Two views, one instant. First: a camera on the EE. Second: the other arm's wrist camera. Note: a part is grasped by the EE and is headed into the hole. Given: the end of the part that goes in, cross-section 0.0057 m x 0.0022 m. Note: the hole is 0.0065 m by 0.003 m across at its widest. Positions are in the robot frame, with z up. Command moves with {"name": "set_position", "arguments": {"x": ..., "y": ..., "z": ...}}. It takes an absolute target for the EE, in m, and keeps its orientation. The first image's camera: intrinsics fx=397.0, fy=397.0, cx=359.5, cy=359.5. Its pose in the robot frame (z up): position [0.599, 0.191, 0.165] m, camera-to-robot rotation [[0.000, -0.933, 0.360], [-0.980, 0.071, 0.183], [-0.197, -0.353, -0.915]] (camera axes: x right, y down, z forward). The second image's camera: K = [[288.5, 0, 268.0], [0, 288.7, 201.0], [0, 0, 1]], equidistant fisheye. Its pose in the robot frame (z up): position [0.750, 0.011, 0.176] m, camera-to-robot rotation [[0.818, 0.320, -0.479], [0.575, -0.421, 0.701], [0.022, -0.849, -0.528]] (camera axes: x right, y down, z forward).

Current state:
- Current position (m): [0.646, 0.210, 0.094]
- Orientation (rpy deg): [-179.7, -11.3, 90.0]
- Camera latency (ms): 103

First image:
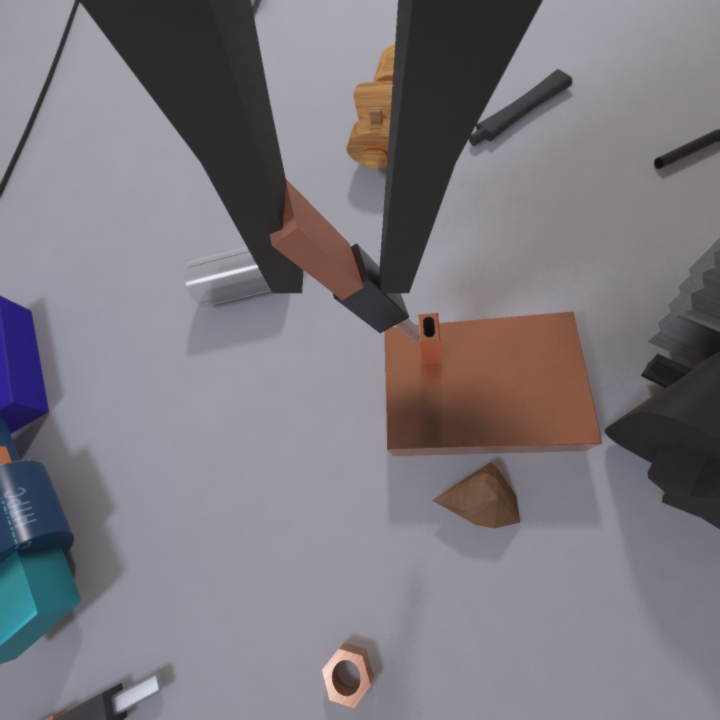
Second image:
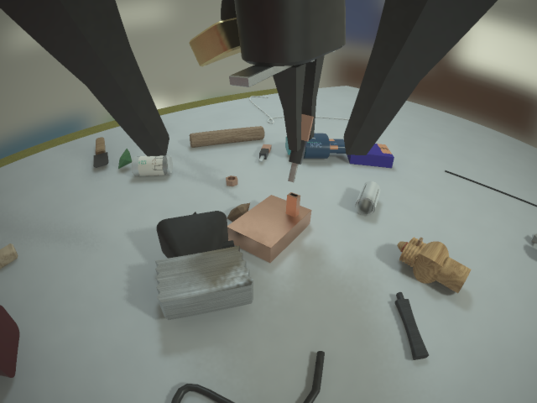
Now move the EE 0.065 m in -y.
{"name": "set_position", "arguments": {"x": 0.646, "y": 0.145, "z": 0.094}}
